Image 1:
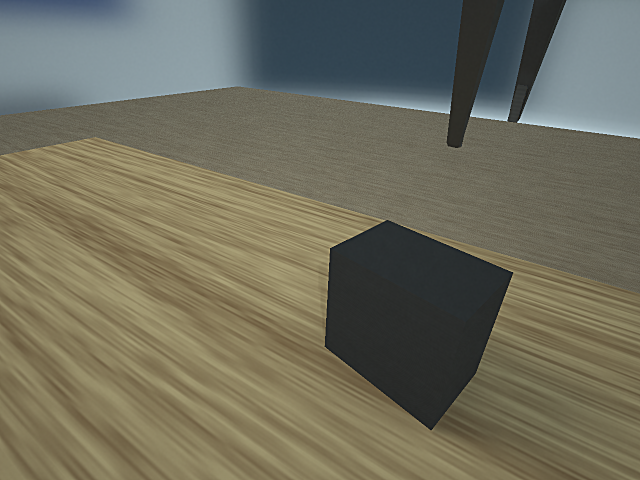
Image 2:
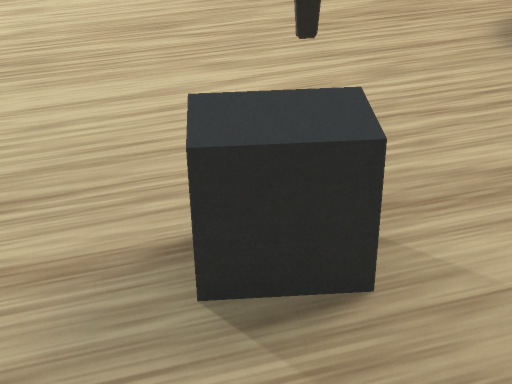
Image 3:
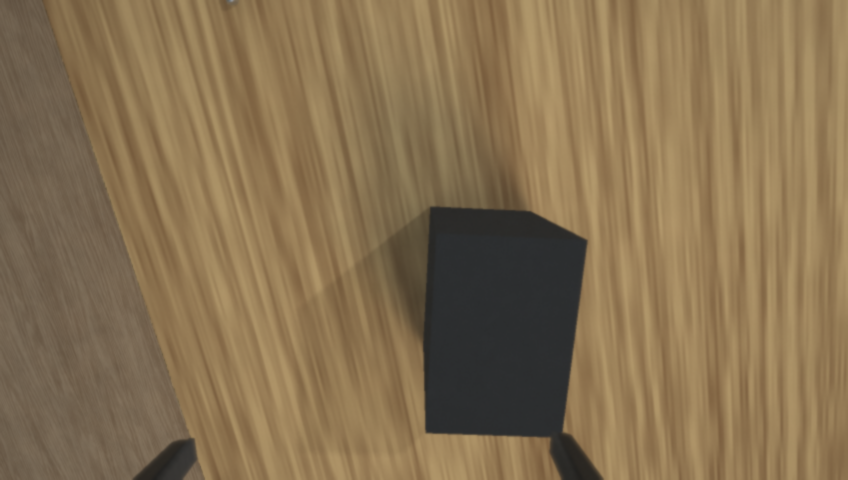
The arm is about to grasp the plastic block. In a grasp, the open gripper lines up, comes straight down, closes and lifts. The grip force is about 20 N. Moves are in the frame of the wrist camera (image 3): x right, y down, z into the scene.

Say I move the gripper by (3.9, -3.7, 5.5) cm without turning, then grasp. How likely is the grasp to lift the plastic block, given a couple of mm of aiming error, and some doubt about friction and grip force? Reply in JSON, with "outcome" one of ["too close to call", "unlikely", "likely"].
{"outcome": "too close to call"}

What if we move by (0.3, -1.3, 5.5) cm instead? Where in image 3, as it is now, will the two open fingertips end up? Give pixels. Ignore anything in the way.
(292, 329) and (508, 326)

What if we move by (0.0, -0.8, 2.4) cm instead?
(246, 372) and (522, 368)
